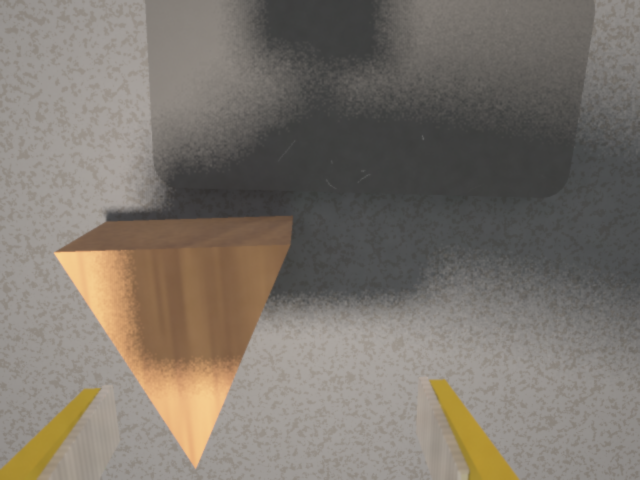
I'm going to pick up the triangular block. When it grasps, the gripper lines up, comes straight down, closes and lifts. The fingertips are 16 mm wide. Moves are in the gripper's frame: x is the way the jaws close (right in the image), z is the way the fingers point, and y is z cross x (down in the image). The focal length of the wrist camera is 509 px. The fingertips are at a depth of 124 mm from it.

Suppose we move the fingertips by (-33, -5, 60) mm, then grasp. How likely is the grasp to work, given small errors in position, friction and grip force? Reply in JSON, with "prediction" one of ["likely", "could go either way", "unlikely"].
{"prediction": "likely"}

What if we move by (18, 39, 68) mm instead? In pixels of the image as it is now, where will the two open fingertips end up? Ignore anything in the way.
(235, 397) and (420, 392)

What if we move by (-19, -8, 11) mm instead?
(53, 361) and (337, 354)

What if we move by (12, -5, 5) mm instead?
(171, 383) and (462, 375)

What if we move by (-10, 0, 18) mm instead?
(103, 375) and (367, 369)

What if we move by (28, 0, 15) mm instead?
(239, 377) and (504, 370)
